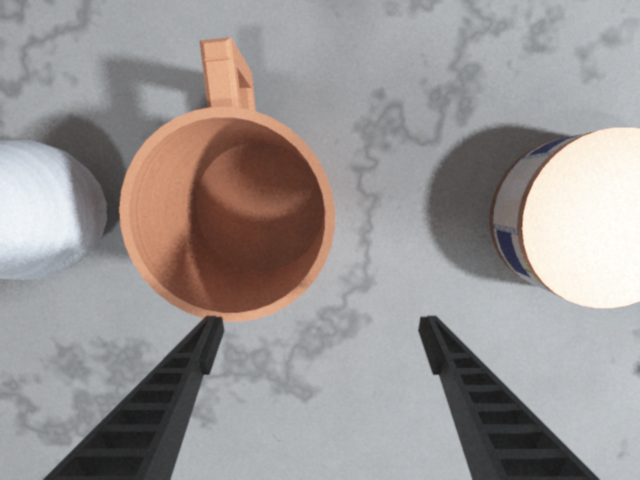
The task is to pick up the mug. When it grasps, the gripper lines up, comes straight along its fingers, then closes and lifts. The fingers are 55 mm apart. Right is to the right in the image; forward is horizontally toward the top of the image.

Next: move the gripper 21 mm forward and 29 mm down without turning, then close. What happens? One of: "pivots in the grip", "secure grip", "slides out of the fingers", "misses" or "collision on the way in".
misses
